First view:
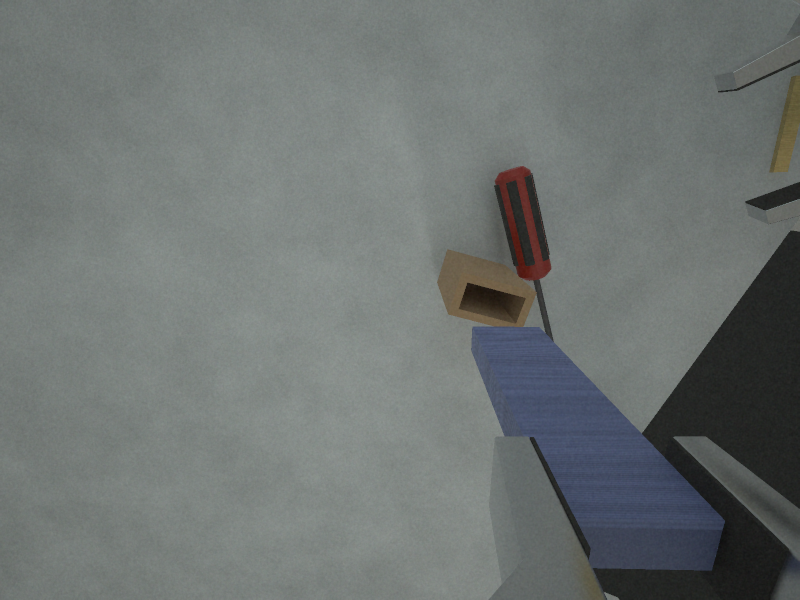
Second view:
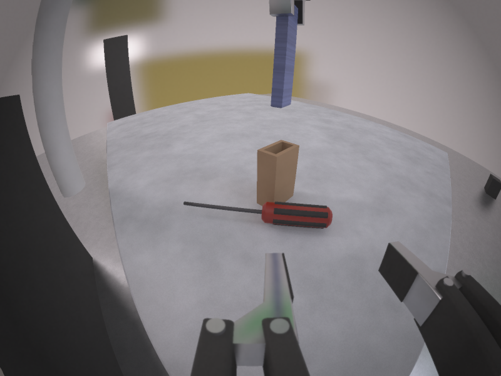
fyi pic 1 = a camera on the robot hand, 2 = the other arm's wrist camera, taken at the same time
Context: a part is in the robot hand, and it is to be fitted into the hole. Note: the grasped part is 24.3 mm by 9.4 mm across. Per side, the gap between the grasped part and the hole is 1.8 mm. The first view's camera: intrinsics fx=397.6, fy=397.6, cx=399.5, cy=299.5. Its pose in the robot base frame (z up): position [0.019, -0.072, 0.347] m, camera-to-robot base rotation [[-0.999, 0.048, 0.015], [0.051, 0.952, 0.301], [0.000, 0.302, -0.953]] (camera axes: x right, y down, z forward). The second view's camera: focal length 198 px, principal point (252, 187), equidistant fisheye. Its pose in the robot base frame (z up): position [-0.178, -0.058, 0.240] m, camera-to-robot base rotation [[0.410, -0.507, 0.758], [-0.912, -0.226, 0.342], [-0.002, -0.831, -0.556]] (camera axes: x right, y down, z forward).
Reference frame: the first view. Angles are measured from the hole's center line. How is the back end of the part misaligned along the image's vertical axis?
Tilted up
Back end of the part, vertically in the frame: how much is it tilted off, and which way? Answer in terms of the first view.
2°, up
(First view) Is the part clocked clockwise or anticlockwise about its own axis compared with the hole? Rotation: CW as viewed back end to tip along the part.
anticlockwise
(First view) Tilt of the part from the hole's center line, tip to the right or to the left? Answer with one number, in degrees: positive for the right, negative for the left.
1
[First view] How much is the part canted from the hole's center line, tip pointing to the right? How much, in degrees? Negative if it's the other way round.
1
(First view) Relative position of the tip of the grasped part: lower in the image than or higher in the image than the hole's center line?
lower
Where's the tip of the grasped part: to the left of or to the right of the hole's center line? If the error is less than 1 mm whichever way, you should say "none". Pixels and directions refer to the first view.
left
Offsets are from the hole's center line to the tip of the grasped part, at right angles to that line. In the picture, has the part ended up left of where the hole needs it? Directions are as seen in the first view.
Yes
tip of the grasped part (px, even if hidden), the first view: (504, 337)
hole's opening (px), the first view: (492, 303)
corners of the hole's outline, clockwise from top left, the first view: (467, 282), (525, 298), (515, 323), (458, 308)
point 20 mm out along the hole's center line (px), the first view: (502, 318)
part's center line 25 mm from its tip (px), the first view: (523, 366)
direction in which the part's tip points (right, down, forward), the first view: [0.02, -0.26, 0.96]
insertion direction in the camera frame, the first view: [0.00, -0.30, 0.95]
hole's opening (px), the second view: (279, 147)
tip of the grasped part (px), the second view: (281, 105)
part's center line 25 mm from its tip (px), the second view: (283, 76)
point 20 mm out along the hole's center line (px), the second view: (280, 125)
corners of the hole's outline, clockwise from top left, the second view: (263, 149), (282, 141), (293, 145), (275, 154)
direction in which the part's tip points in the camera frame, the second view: [-0.04, 0.83, 0.55]
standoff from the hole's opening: 37 mm
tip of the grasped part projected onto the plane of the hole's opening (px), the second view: (279, 145)
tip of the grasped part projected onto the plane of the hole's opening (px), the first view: (484, 306)
